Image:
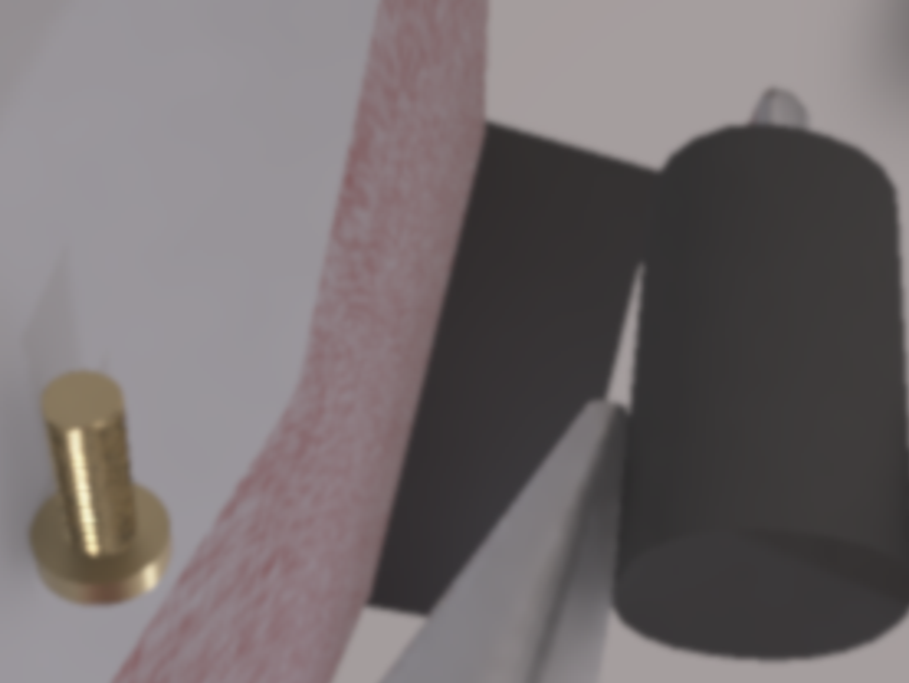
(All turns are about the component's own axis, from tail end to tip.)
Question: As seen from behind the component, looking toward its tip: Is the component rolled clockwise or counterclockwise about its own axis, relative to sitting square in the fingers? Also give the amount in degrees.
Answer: 22.1 degrees clockwise
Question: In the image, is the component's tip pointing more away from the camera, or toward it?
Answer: Away
